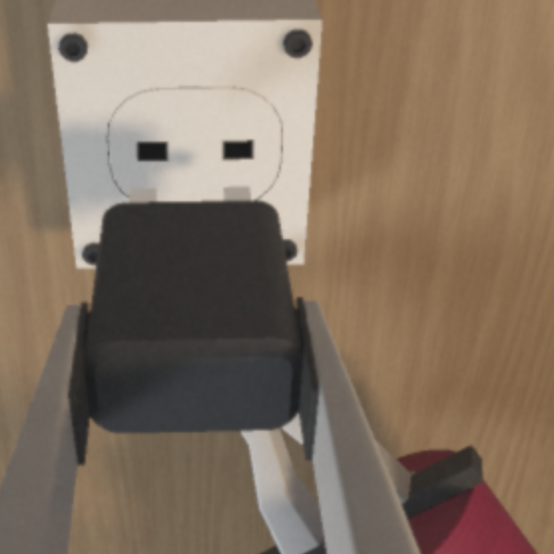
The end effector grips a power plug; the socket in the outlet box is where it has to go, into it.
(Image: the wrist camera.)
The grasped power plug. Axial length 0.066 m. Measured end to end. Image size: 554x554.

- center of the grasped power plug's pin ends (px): (190, 193)
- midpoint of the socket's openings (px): (195, 150)
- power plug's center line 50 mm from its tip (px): (192, 335)
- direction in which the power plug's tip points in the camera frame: [-0.02, -0.58, 0.81]
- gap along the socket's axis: 19.4 mm
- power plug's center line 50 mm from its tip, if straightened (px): (192, 335)
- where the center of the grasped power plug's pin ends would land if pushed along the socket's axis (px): (189, 152)
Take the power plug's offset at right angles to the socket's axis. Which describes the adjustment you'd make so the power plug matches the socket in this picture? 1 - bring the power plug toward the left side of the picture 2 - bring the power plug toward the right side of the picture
2
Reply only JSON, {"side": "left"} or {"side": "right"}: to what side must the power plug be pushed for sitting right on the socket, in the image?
{"side": "right"}
